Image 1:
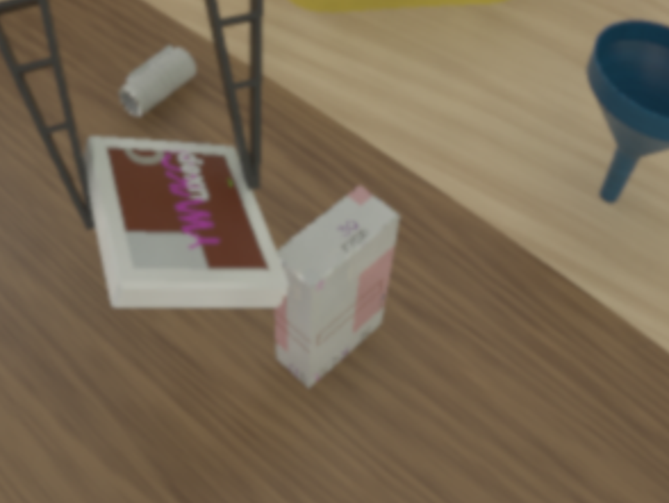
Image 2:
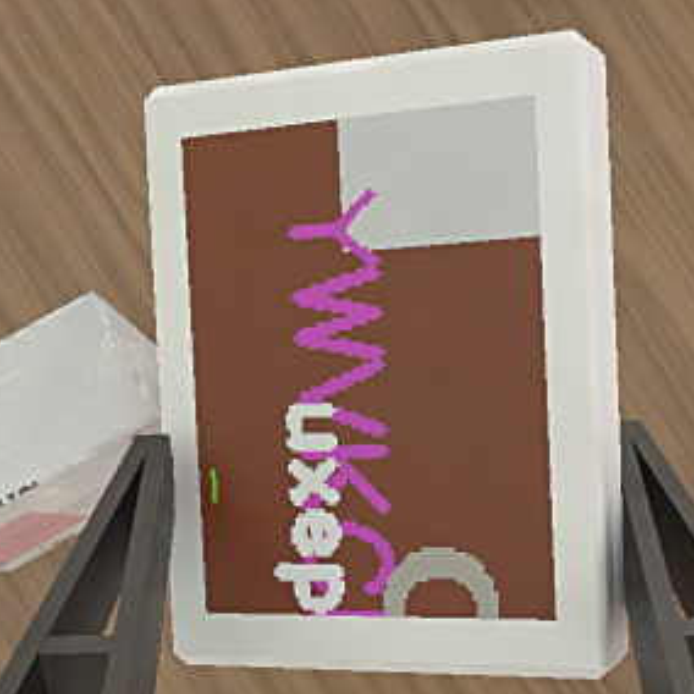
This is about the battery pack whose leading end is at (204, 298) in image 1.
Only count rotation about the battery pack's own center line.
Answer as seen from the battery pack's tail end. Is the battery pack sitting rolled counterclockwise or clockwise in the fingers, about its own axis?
Counterclockwise
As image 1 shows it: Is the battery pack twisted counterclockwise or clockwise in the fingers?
Clockwise
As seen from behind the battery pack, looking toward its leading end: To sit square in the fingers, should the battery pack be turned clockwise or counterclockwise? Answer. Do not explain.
Clockwise
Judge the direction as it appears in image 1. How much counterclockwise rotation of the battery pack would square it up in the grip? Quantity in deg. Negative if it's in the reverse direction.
23
